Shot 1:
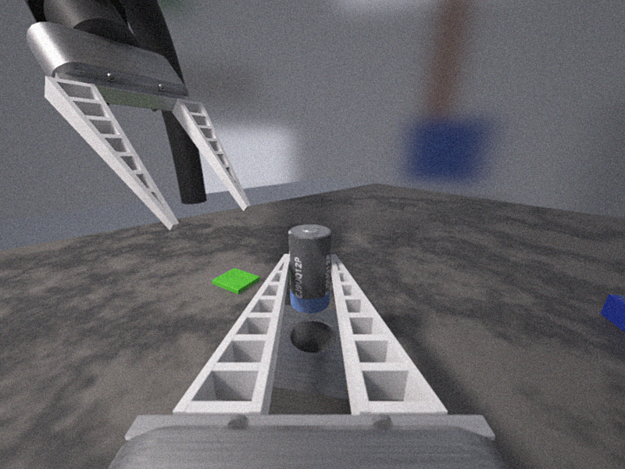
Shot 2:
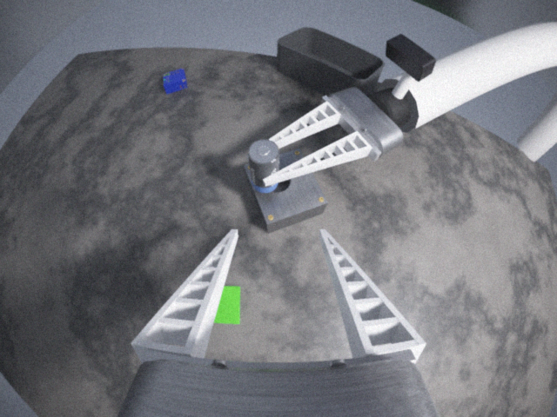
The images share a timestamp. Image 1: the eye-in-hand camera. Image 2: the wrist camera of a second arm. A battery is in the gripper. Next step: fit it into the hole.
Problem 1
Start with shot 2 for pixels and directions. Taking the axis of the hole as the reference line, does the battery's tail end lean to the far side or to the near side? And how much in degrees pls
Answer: 0°
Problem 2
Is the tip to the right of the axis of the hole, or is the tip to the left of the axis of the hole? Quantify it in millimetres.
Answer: 12.4 mm left
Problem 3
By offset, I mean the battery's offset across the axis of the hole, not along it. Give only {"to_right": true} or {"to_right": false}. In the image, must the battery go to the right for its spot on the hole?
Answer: {"to_right": true}
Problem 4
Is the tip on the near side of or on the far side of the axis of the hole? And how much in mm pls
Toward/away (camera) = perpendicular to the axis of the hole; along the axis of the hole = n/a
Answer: 9.5 mm to the near side
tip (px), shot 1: (310, 301)
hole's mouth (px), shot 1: (312, 334)
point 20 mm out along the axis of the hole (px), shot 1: (312, 307)
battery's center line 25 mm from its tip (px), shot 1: (310, 267)
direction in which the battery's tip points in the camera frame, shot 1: [0.00, 0.94, 0.34]
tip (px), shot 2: (264, 181)
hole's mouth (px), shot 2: (277, 180)
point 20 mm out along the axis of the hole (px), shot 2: (277, 169)
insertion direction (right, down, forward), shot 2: [-0.03, 0.40, 0.92]
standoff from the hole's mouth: 13.6 mm
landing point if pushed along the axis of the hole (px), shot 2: (265, 188)
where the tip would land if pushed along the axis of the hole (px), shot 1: (310, 318)
